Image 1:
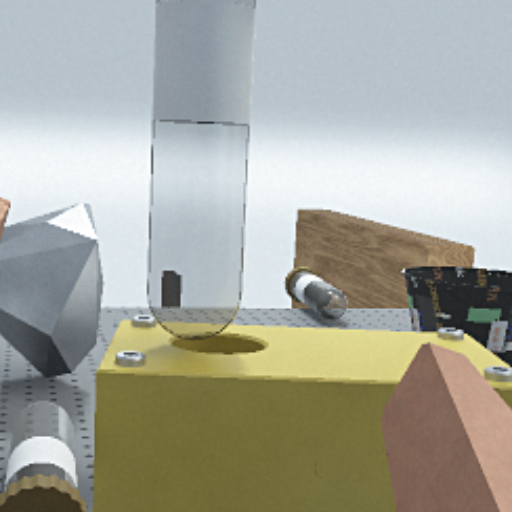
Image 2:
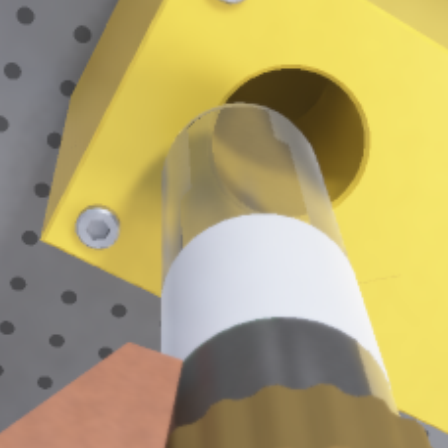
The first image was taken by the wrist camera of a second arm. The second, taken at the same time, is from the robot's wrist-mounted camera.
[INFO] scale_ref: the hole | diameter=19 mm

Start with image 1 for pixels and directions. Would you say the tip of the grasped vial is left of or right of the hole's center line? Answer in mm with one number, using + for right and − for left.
-5.2
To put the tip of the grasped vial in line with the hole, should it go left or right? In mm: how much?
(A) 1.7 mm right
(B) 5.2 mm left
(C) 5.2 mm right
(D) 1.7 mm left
C
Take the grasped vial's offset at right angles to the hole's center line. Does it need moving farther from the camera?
Yes.
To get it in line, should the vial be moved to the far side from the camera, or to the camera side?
To the far side from the camera, 4.1 mm.
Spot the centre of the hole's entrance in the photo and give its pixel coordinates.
(218, 342)
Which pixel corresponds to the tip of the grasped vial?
(192, 338)
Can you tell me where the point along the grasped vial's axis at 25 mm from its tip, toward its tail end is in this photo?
(197, 211)
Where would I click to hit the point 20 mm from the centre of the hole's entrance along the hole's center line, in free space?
(222, 243)
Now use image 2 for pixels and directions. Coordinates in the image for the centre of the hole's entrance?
(289, 146)
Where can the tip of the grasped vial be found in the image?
(237, 158)
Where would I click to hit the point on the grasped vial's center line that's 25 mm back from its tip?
(249, 237)
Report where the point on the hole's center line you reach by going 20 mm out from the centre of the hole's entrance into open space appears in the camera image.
(305, 205)
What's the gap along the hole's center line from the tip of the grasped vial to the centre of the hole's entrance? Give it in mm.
1.5 mm
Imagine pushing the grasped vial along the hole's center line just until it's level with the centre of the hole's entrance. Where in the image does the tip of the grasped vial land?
(236, 154)
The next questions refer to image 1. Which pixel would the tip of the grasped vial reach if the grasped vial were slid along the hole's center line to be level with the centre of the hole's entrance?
(192, 345)
